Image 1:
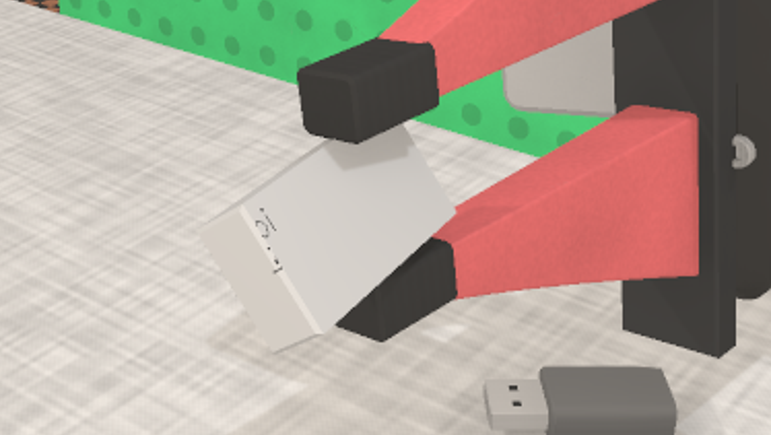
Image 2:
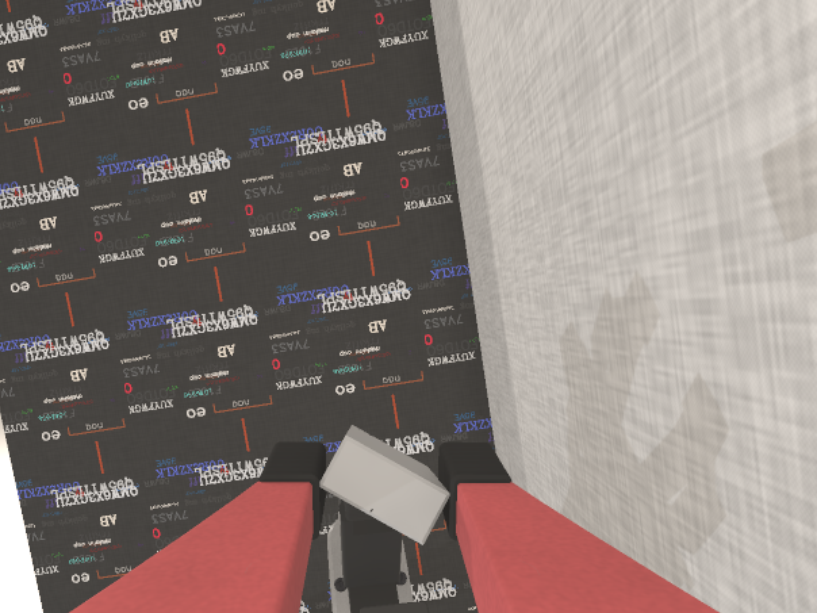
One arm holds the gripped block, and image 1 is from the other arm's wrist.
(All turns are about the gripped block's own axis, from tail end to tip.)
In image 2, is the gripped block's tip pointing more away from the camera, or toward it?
Away
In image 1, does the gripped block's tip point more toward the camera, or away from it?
Toward
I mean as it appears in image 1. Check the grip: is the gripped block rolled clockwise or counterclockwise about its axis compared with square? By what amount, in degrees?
Counterclockwise, 29 deg
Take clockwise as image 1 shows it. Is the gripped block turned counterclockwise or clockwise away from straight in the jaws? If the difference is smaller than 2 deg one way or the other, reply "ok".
Counterclockwise
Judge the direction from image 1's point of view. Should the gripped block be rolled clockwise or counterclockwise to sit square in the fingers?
Clockwise
